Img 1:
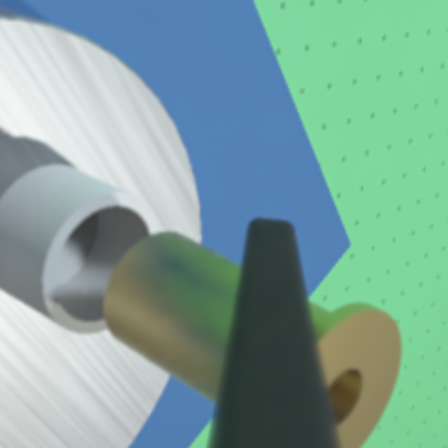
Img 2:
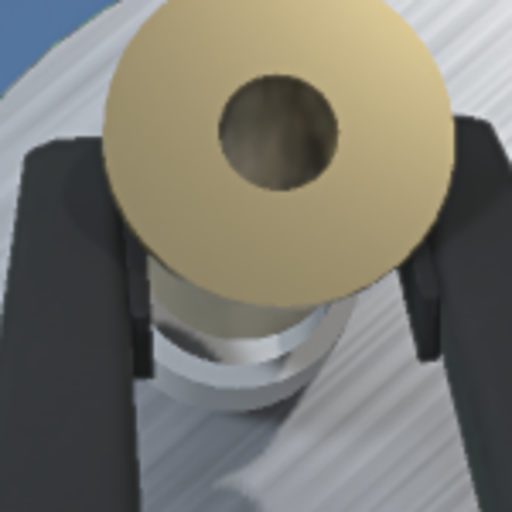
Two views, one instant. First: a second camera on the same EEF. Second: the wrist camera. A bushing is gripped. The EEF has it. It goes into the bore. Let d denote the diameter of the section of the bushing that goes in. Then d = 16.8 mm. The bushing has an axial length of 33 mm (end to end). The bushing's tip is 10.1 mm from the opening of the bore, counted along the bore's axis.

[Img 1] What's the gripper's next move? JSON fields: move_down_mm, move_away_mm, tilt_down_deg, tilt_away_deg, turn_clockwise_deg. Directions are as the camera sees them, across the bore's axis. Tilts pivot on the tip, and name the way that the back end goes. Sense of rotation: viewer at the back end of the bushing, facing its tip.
{"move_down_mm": 0.1, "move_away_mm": 0.1, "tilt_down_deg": -2, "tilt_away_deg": 1, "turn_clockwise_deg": 0}

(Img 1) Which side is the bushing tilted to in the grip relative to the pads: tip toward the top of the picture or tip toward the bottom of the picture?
up

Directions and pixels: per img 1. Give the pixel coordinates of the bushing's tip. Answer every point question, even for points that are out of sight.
[153, 289]

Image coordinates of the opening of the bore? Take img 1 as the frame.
[105, 264]

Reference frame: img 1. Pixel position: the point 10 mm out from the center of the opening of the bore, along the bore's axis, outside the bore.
[153, 289]

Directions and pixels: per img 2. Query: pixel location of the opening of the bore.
[234, 261]

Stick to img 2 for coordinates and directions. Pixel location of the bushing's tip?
[240, 234]

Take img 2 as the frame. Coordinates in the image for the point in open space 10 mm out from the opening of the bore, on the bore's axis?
[241, 234]

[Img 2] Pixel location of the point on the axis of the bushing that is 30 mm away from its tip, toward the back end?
[274, 144]

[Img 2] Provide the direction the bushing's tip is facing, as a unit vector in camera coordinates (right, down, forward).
[-0.01, 0.27, 0.96]

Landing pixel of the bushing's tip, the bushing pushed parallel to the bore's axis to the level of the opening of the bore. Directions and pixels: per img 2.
[233, 261]

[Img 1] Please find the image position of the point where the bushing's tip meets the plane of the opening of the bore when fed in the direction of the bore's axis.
[105, 264]
